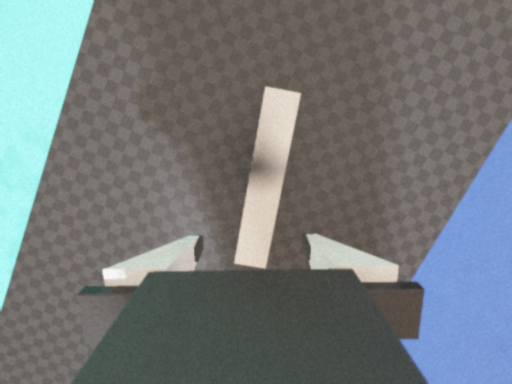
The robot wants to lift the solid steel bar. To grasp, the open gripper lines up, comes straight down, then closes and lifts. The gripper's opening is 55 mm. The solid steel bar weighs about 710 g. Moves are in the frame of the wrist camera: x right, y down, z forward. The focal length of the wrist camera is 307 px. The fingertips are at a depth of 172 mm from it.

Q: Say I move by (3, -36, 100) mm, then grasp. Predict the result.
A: It's held firmly, and lifts cleanly.
